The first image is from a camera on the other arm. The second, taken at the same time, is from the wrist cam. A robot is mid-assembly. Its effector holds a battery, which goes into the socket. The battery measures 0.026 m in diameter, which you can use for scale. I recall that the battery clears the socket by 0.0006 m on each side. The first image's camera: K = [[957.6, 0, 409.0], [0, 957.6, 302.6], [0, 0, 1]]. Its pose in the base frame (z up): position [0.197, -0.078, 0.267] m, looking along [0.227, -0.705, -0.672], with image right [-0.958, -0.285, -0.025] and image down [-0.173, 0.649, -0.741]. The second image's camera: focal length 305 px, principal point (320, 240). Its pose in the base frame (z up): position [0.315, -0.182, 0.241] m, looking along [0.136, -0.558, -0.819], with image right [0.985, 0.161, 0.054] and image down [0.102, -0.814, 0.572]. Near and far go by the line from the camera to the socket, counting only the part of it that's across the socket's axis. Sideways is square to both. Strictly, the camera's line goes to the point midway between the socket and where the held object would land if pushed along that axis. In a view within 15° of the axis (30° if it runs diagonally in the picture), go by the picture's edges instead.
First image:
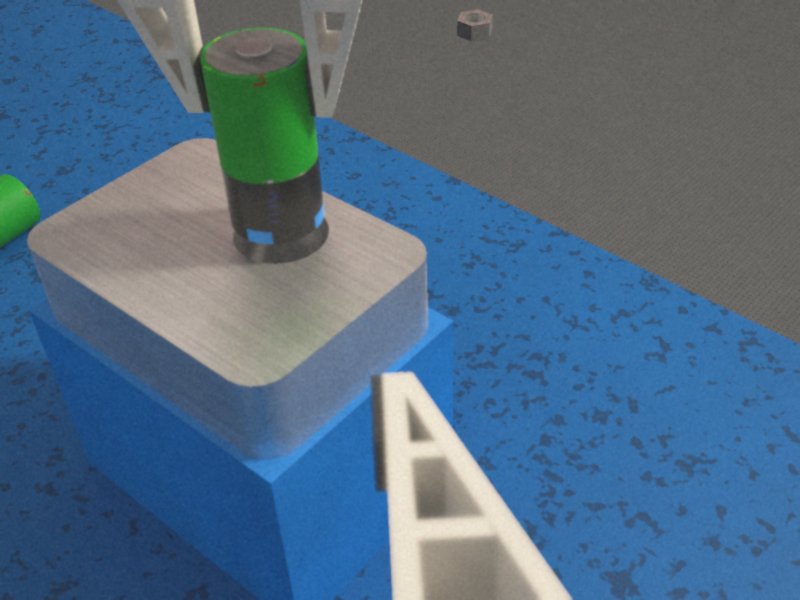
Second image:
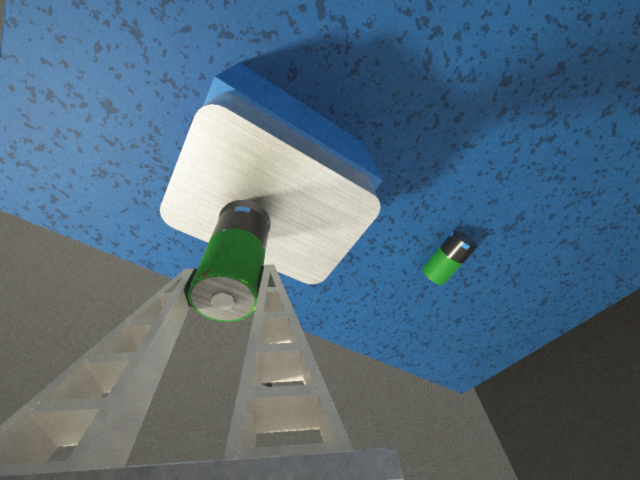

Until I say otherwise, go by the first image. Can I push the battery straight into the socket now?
Yes. It's lined up and straight, so push it straight in.
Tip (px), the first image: (277, 216)
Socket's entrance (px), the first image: (281, 232)
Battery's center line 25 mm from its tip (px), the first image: (266, 139)
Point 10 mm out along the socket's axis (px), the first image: (276, 204)
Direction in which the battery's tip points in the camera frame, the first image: [0.02, 0.74, 0.67]
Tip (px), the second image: (243, 228)
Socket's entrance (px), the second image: (244, 222)
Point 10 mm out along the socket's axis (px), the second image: (241, 233)
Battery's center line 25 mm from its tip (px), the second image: (234, 258)
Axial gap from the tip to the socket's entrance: 6.1 mm
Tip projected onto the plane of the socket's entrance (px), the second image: (245, 222)
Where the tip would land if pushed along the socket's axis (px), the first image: (280, 233)
